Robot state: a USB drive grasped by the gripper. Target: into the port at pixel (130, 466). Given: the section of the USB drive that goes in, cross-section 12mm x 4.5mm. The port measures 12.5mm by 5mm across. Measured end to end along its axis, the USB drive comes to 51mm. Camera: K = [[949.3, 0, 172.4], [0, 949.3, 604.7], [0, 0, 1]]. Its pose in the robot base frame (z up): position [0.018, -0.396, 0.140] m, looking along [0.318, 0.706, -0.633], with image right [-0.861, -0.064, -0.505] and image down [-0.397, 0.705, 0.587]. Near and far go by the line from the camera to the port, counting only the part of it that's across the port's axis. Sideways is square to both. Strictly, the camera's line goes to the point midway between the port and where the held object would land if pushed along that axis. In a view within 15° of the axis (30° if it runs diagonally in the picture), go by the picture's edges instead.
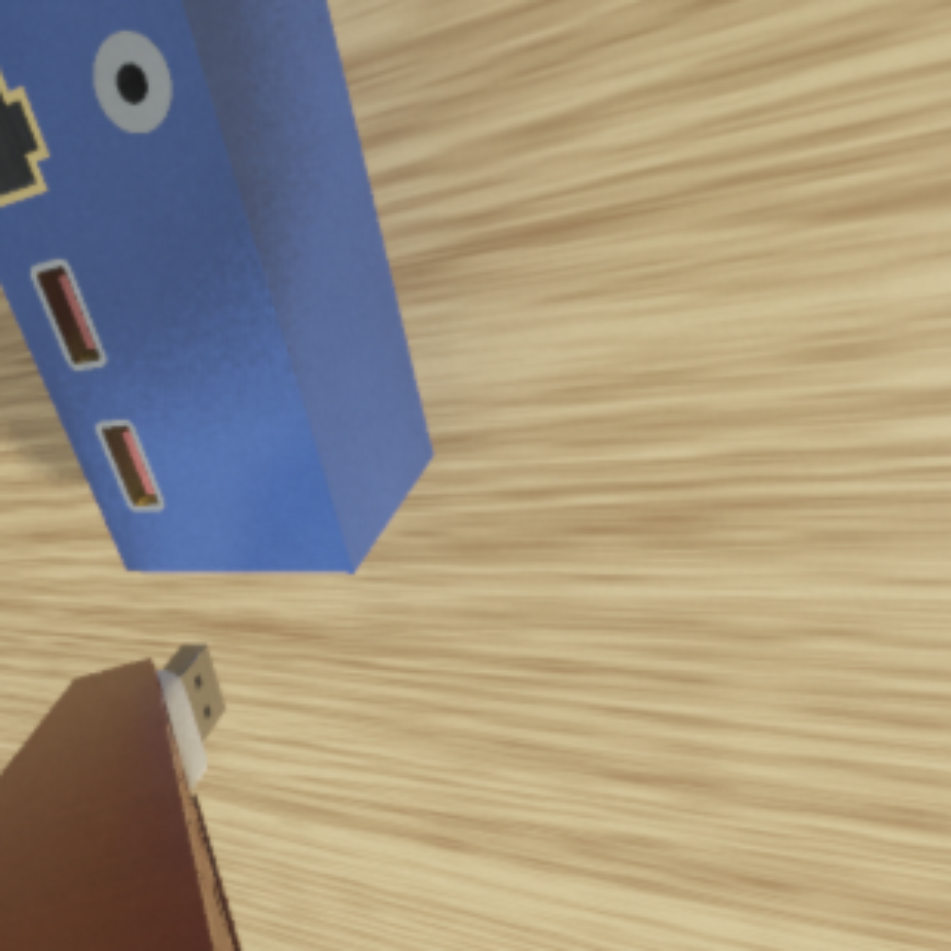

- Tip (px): (204, 676)
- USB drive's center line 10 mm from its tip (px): (177, 713)
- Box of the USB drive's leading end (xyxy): [181, 642, 227, 709]
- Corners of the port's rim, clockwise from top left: (100, 427), (128, 424), (160, 504), (133, 506)
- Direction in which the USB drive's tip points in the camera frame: [0.43, -0.47, 0.77]
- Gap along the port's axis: 3 mm
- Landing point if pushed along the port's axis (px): (214, 664)
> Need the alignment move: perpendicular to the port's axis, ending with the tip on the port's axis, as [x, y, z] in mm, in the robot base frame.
[16.6, -31.1, 0.0]
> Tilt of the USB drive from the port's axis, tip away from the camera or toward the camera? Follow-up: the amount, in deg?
Away, 11°
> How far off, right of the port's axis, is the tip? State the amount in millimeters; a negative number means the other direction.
29
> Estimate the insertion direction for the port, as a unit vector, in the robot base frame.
[0.00, 0.00, -1.00]
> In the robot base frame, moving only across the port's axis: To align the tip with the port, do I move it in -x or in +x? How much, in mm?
+x, 17 mm
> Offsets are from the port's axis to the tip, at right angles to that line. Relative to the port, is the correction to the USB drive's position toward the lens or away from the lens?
Toward the lens
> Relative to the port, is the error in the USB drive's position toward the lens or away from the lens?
Away from the lens
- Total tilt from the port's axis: 11°
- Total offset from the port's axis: 35 mm
